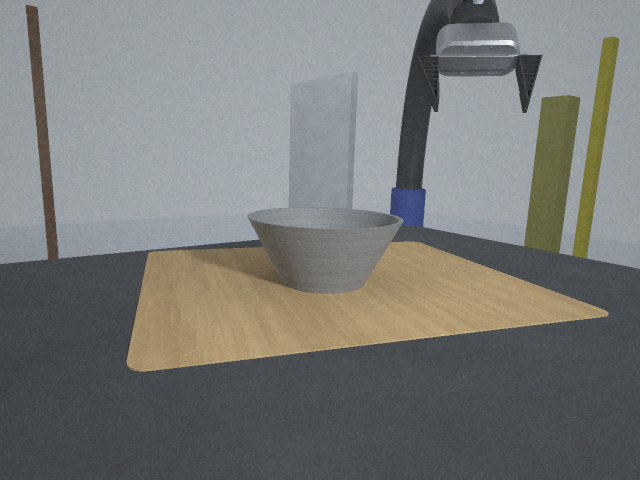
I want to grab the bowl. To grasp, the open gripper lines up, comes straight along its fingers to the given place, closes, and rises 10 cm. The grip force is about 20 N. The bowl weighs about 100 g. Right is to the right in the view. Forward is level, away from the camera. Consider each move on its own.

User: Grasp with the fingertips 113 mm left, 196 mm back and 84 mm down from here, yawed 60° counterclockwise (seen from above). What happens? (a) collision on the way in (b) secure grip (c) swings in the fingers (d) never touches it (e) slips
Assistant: d

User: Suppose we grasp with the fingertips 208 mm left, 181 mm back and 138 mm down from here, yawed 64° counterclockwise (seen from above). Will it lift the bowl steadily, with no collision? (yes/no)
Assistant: no

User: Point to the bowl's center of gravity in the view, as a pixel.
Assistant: (324, 252)

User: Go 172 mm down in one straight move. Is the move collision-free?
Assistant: No

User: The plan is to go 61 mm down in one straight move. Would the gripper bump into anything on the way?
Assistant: No.

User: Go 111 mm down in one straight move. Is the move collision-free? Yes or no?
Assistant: Yes
